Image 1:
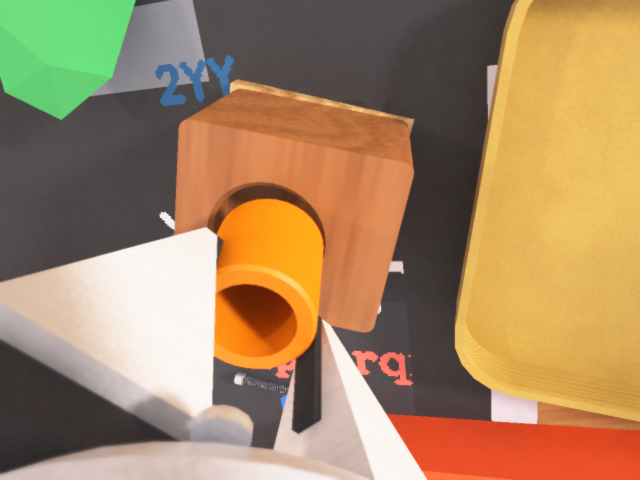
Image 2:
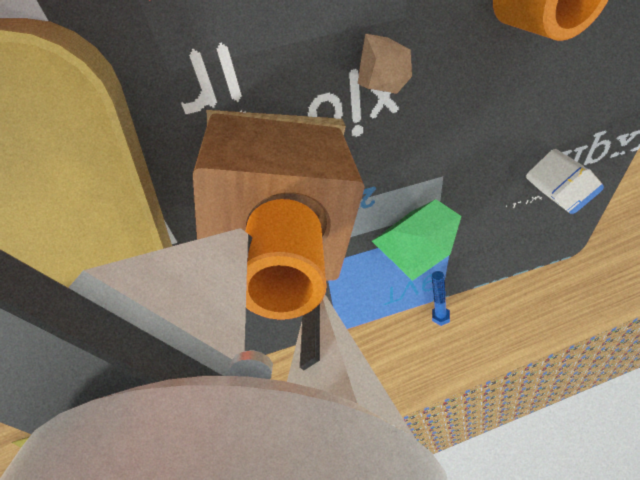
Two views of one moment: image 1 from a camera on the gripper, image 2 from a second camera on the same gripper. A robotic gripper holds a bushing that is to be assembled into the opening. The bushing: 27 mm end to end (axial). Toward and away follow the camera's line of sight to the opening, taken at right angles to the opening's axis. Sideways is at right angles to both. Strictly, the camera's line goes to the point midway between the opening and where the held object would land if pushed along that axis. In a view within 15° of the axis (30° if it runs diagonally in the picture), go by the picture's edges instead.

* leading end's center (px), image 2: [284, 231]
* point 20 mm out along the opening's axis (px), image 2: [292, 271]
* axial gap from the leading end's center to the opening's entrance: 2.5 mm
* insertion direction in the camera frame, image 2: [-0.12, -0.64, 0.75]
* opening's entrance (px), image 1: [265, 239]
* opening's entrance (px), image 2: [288, 228]
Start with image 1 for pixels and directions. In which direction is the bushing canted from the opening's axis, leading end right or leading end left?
left
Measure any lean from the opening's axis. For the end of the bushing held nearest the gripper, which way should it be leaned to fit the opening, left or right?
left
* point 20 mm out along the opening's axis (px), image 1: [243, 282]
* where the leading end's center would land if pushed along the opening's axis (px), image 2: [283, 227]
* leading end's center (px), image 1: [270, 247]
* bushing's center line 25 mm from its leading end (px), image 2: [281, 284]
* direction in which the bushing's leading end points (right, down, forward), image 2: [-0.05, -0.59, 0.81]
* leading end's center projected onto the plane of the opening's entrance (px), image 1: [272, 242]
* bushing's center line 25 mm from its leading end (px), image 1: [252, 315]
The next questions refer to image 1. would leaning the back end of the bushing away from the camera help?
no
